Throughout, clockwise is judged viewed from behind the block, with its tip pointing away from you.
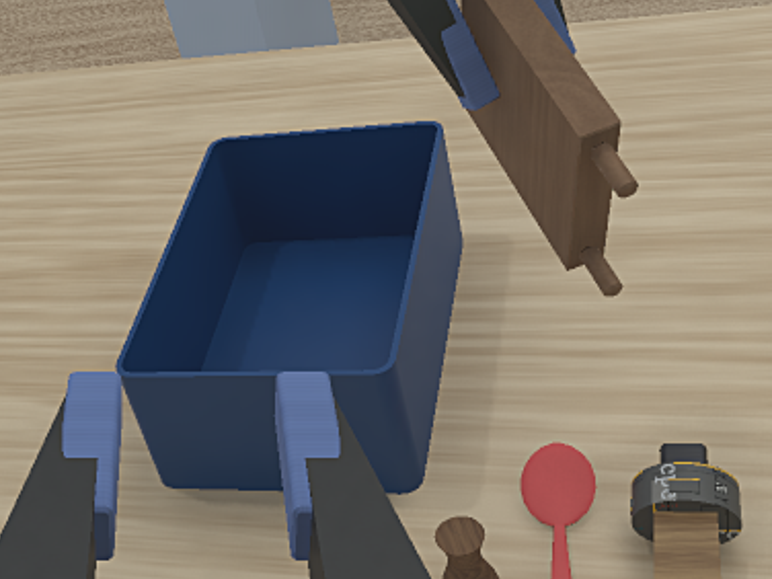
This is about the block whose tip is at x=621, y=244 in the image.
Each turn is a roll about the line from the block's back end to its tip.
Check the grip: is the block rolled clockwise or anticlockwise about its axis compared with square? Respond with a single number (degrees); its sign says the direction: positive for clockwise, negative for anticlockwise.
-6
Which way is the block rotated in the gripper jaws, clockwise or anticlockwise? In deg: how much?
6° anticlockwise
